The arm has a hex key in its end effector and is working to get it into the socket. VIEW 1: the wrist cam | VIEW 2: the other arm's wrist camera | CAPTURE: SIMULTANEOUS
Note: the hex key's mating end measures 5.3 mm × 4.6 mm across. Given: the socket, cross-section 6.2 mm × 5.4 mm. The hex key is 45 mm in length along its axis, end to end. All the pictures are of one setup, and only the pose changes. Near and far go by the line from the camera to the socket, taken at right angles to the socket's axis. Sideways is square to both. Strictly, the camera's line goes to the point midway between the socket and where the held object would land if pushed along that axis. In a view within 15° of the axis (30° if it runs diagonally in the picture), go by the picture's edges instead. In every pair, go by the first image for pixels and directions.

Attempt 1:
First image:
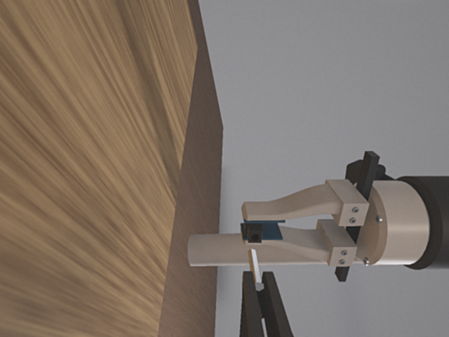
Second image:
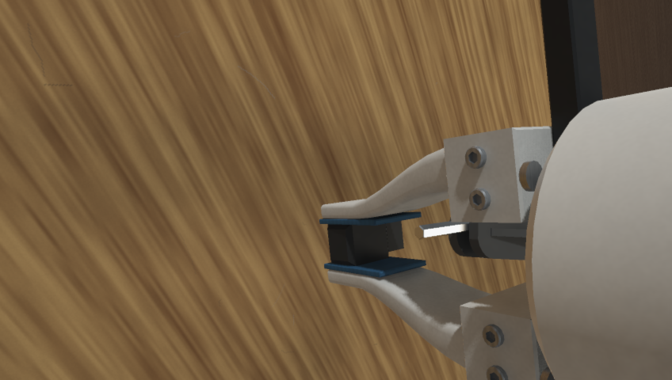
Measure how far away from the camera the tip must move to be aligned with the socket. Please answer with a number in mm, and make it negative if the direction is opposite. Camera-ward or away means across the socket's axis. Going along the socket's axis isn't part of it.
3.1
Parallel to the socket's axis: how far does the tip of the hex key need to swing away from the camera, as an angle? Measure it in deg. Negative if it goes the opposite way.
-2
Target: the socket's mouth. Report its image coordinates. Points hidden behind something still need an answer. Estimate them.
(255, 237)
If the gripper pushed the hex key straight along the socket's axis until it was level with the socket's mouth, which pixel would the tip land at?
(249, 234)
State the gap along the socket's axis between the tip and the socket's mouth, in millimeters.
16.5

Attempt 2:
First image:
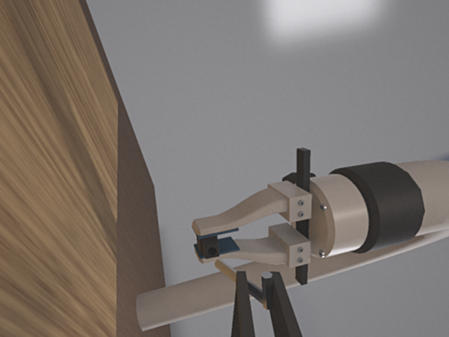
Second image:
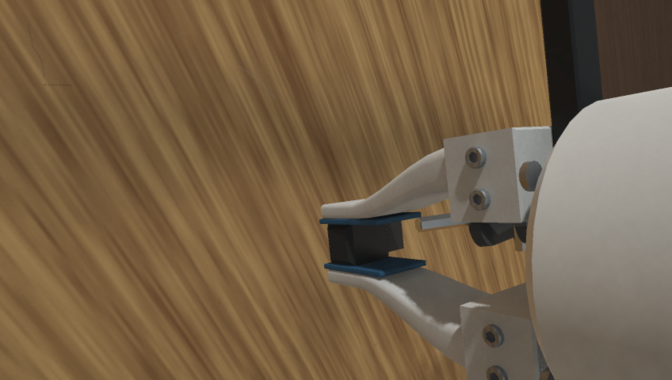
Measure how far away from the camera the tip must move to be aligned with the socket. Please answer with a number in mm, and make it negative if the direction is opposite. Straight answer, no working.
-1.2
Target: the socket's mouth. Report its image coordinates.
(212, 251)
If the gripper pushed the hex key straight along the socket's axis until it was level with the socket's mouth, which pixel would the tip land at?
(213, 252)
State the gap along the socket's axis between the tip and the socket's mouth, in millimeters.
11.4

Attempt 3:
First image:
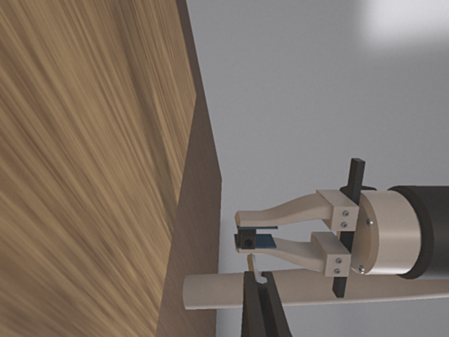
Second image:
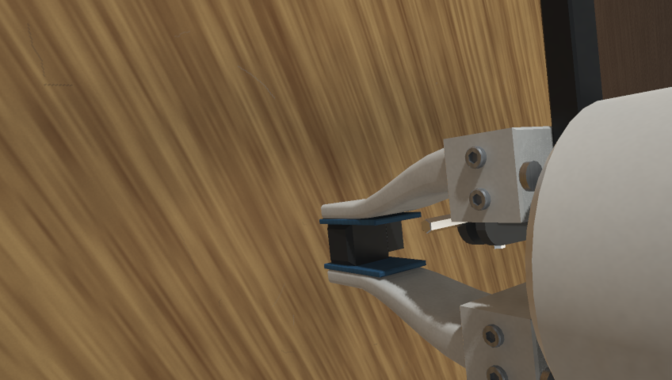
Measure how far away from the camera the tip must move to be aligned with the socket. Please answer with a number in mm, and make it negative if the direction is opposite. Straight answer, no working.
0.0
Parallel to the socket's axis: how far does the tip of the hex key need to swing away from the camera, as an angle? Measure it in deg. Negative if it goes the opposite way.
0
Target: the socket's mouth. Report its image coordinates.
(248, 243)
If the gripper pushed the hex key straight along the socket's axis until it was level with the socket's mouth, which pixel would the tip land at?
(248, 243)
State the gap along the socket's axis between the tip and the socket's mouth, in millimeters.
15.8

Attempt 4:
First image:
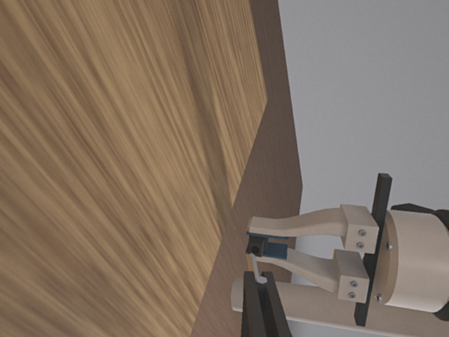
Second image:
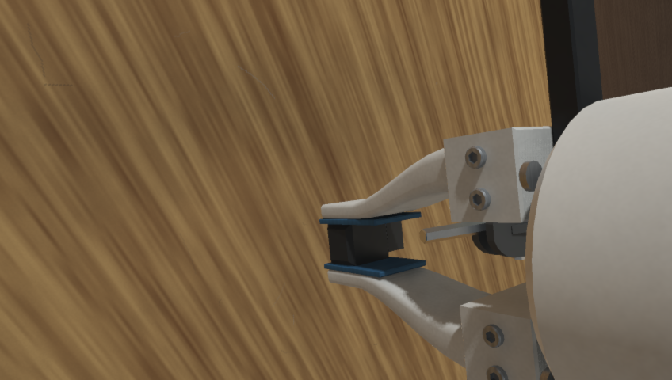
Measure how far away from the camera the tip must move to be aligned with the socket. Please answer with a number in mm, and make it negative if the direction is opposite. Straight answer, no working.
3.2
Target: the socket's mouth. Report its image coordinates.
(255, 250)
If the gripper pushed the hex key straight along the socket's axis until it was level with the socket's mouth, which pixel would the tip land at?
(255, 245)
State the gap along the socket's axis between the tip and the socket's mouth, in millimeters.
14.0

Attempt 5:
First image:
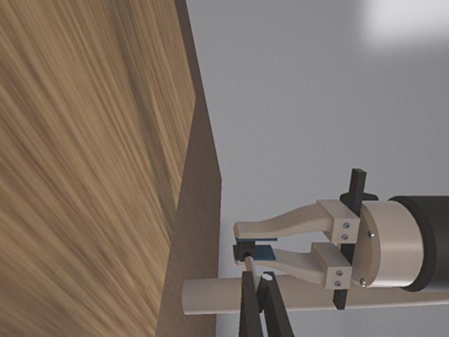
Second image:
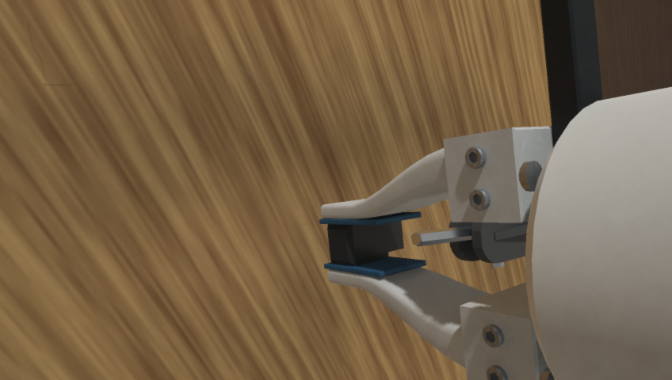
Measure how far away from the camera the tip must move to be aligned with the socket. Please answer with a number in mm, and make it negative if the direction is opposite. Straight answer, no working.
3.6
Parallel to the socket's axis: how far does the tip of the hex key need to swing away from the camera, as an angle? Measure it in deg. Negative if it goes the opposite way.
-4
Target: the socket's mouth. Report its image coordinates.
(247, 255)
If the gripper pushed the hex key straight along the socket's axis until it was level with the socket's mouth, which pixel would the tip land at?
(247, 250)
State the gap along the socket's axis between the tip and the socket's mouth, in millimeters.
10.4

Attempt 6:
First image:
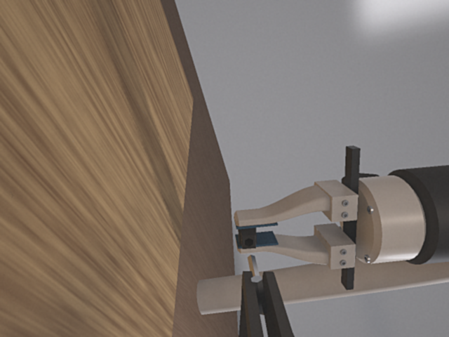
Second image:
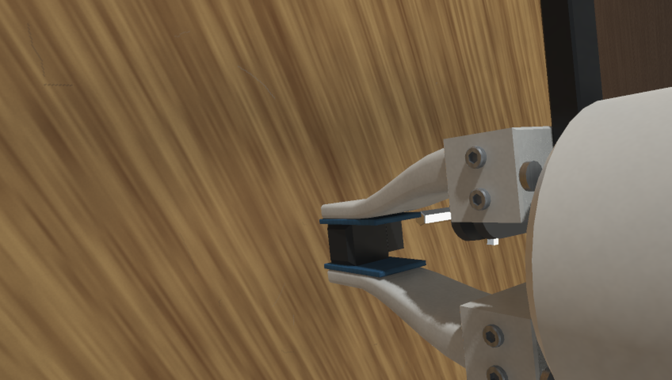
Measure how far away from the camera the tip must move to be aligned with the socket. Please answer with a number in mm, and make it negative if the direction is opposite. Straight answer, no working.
-3.1
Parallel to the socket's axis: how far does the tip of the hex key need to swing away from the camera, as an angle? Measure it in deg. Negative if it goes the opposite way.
-1
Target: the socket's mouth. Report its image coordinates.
(249, 242)
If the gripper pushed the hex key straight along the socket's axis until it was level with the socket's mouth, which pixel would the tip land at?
(249, 246)
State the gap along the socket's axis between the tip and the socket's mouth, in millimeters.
13.3
